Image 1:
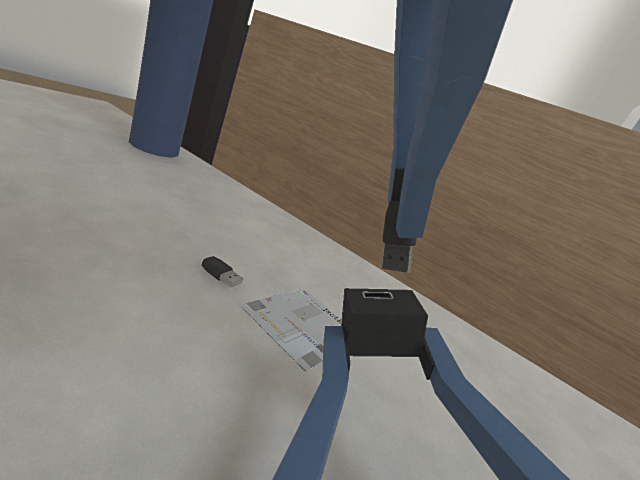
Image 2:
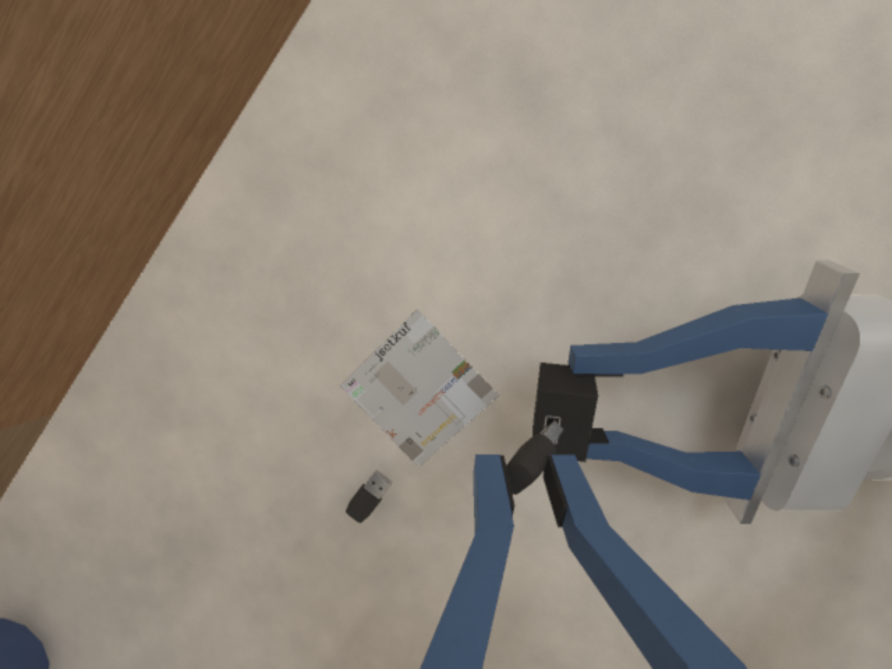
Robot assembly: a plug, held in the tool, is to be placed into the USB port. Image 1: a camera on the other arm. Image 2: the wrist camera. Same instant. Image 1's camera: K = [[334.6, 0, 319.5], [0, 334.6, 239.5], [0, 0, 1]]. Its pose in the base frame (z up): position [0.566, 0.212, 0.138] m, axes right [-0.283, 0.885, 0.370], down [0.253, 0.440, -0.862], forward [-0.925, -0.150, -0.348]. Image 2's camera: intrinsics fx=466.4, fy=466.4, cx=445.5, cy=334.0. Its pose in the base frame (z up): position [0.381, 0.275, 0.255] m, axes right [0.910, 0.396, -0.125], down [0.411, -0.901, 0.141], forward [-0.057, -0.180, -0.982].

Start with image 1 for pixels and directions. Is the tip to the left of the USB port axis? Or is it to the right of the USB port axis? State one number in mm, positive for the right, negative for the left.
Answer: +6.5
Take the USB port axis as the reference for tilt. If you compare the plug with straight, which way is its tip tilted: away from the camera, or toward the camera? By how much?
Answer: Toward the camera, 21 degrees
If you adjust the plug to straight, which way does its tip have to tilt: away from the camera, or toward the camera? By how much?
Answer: Away from the camera, 21 degrees
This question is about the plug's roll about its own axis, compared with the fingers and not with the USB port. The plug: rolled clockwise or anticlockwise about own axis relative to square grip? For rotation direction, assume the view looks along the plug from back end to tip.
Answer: Clockwise
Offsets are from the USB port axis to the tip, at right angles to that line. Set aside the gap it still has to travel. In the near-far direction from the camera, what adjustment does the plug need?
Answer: Move it nearer the camera.
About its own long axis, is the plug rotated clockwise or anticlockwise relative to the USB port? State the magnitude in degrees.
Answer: Clockwise, 33 deg
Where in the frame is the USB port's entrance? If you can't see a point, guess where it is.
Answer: (377, 295)
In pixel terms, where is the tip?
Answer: (395, 270)
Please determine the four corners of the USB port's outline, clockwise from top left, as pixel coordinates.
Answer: (363, 292), (389, 292), (392, 298), (365, 297)
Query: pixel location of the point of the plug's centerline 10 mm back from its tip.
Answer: (398, 248)
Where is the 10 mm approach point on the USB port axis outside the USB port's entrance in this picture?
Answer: (380, 275)
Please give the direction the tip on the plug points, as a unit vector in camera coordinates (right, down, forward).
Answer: [-0.12, 0.99, -0.01]
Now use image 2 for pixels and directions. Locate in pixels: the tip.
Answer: (549, 433)
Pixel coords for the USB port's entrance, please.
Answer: (551, 430)
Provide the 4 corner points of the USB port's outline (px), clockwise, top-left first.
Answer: (547, 416), (559, 418), (555, 442), (543, 441)
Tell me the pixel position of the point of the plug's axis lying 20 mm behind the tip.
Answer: (528, 461)
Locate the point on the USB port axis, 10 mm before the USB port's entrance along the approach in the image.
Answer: (551, 446)
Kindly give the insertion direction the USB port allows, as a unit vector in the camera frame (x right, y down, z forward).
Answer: [0.19, -0.44, 0.88]
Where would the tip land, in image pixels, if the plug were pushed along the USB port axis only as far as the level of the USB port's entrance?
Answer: (548, 414)
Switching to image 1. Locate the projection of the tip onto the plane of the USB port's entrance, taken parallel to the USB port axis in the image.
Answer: (392, 293)
